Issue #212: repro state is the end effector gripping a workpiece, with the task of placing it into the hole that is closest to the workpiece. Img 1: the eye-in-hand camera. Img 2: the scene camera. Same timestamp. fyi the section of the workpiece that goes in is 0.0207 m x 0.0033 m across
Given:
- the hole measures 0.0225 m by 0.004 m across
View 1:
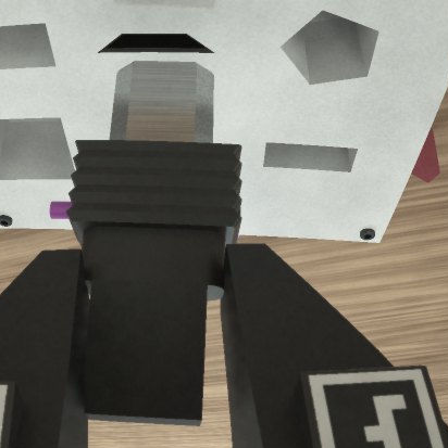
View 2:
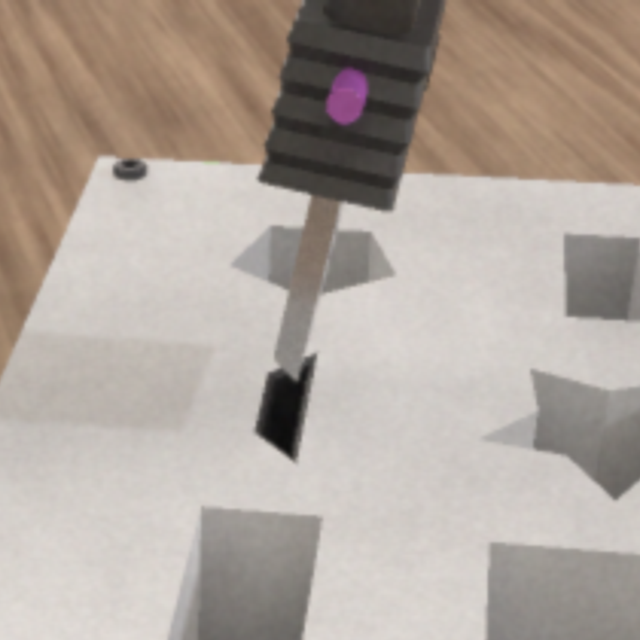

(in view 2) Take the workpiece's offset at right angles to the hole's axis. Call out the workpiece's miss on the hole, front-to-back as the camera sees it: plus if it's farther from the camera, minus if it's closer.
+2.7 mm
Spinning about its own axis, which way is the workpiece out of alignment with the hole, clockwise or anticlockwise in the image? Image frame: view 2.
It's out clockwise.
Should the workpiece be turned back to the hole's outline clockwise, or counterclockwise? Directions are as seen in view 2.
counterclockwise
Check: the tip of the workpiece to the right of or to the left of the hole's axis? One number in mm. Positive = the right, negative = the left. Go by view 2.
0.8
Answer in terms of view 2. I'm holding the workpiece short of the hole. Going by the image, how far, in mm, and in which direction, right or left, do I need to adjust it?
0.8 mm, left
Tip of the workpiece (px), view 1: (165, 65)
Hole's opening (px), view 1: (154, 43)
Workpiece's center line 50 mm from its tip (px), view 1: (150, 289)
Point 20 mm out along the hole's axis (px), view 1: (146, 105)
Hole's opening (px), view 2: (284, 403)
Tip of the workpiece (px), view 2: (294, 337)
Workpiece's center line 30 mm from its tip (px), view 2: (354, 85)
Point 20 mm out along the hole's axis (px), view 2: (292, 243)
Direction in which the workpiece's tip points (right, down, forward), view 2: [-0.14, 0.76, 0.64]
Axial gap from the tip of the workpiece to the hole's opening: 7.1 mm
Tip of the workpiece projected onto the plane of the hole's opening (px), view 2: (291, 392)
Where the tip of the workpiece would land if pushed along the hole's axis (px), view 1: (167, 45)
